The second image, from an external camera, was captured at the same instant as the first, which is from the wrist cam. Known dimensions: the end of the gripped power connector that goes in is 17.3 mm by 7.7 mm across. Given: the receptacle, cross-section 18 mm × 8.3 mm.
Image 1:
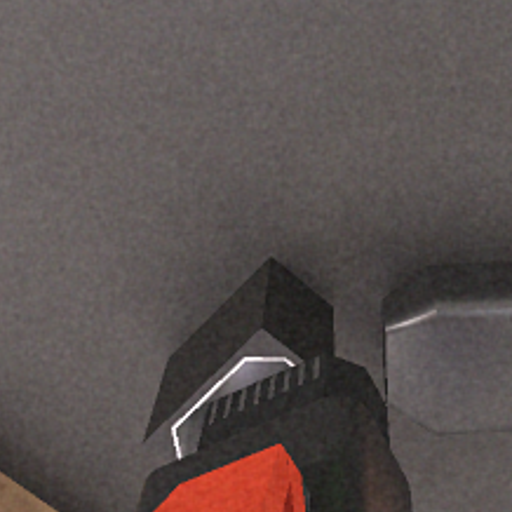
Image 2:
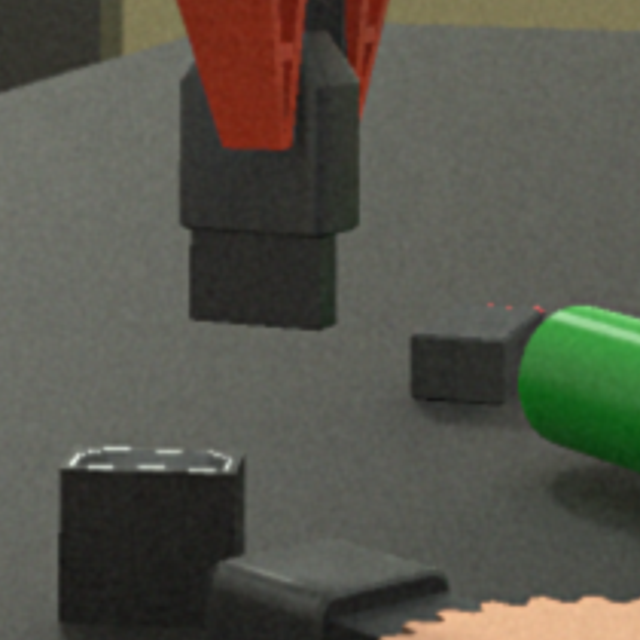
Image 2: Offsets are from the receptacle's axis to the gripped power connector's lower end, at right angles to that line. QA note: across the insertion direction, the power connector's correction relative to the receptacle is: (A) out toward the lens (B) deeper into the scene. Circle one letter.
A

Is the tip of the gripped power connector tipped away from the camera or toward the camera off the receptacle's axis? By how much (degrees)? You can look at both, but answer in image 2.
Toward, 1.7°

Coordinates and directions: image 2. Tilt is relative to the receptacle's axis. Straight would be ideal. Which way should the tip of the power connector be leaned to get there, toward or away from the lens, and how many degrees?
Away from the lens, 1.7°

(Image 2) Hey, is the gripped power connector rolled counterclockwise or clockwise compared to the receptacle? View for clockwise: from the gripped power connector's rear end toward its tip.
Clockwise

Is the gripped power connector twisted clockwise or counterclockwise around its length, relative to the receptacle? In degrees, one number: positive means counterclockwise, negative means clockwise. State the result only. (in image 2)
-20.9

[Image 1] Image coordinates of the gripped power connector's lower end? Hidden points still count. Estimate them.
(285, 408)

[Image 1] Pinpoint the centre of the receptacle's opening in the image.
(238, 415)

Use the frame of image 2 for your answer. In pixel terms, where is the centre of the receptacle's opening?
(153, 459)

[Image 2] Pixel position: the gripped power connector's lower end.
(267, 321)

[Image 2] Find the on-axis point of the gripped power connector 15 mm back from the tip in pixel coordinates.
(268, 196)

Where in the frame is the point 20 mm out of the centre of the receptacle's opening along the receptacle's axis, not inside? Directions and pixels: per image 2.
(154, 291)

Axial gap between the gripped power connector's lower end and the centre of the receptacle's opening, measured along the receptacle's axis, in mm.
16.0 mm

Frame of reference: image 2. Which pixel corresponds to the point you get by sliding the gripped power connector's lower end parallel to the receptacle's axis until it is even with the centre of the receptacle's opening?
(267, 455)

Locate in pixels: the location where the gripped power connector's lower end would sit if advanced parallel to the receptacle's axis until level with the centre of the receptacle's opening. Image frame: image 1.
(291, 321)

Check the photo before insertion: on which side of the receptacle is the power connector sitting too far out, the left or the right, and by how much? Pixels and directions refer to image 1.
The right, 4.8 mm

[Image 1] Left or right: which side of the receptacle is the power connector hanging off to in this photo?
right
